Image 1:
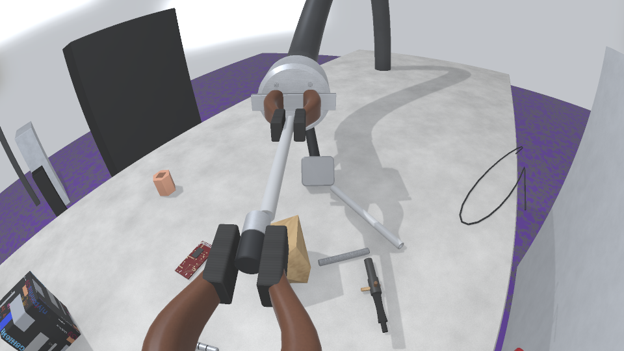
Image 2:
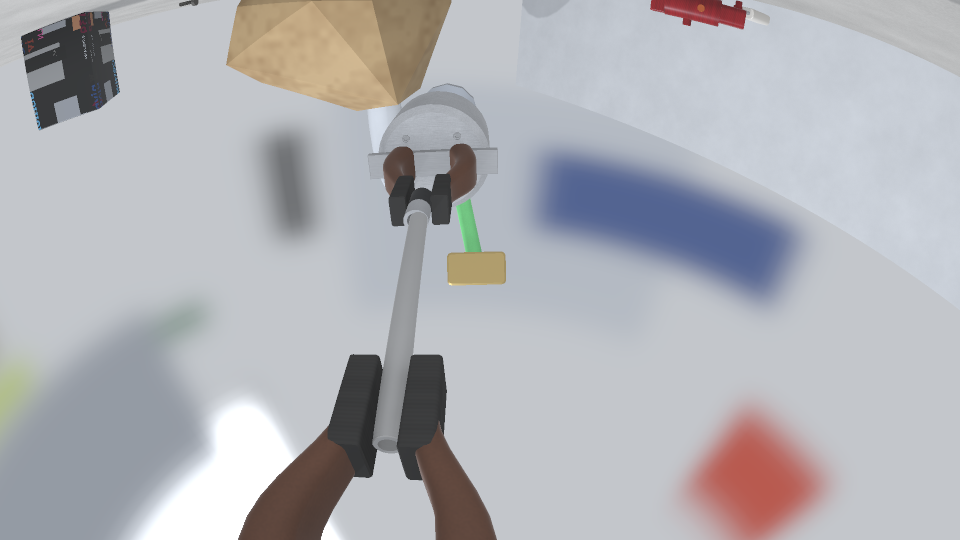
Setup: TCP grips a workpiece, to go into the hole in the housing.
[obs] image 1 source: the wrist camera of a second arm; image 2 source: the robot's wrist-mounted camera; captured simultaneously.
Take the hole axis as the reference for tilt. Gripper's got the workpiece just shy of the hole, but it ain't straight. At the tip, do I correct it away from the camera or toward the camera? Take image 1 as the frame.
Toward
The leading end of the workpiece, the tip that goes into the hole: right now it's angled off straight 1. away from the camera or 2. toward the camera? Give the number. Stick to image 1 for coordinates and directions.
1
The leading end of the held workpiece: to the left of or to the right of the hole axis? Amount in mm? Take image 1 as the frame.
right, 3.8 mm
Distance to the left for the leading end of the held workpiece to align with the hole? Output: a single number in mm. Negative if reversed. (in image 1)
3.8
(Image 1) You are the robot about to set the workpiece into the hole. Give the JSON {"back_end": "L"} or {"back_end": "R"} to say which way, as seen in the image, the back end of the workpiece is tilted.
{"back_end": "R"}
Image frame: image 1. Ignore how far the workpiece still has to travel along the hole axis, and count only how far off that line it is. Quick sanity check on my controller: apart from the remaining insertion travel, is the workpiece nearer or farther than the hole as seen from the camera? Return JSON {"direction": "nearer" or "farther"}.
{"direction": "farther"}
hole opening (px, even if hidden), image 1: [258, 220]
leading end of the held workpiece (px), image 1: [266, 216]
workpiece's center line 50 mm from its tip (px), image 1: [279, 163]
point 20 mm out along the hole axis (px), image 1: [263, 194]
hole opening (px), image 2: [415, 221]
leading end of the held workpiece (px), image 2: [418, 219]
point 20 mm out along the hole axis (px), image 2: [410, 241]
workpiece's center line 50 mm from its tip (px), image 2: [408, 283]
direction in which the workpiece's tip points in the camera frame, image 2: [-0.05, -0.57, 0.82]
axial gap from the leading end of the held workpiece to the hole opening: 7.9 mm
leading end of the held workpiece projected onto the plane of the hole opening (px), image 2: [420, 212]
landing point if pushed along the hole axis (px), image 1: [264, 227]
